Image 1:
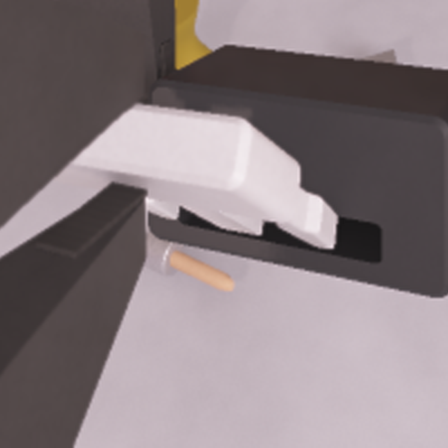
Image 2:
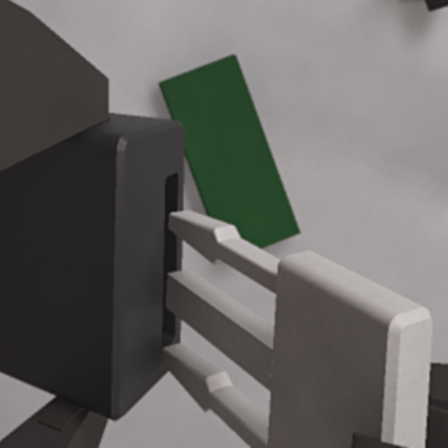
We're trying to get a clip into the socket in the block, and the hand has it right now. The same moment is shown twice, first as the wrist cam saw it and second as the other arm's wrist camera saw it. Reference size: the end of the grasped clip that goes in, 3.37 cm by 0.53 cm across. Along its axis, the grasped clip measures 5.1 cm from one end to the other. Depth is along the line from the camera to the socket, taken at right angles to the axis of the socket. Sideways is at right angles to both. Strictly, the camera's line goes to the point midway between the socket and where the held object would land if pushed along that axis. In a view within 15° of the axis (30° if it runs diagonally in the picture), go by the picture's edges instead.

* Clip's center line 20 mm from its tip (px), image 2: (244, 337)
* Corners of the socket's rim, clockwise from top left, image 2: (165, 177), (178, 171), (175, 339), (161, 352)
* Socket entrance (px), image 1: (275, 224)
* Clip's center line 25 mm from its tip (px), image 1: (185, 179)
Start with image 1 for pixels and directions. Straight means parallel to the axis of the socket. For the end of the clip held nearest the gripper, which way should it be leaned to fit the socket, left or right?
right
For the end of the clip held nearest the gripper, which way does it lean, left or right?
left
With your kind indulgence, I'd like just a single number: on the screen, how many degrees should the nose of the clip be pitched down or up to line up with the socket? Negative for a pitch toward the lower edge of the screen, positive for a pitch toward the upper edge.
+29°
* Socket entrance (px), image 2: (170, 259)
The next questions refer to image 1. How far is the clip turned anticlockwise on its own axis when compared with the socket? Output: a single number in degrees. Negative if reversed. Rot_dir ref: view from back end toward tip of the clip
1
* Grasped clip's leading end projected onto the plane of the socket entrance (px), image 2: (166, 284)
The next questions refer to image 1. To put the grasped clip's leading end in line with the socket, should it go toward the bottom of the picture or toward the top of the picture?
Down
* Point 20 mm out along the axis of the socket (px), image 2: (268, 284)
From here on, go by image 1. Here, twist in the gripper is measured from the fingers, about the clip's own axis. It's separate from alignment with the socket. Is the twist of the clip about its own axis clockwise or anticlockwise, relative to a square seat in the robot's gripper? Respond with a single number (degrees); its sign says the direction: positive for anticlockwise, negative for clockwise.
3
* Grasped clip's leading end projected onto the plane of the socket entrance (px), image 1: (249, 210)
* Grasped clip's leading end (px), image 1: (245, 215)
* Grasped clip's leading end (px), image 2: (176, 286)
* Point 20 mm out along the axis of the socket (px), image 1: (232, 272)
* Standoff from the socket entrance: 2 mm
